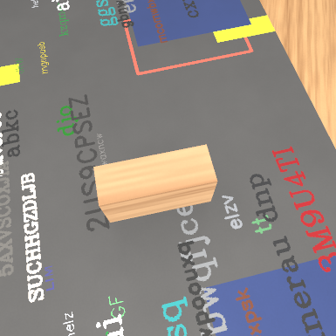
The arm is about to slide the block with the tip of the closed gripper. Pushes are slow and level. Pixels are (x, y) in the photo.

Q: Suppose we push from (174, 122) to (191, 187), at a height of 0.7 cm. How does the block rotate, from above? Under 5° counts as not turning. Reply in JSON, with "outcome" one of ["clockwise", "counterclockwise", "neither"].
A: {"outcome": "clockwise"}
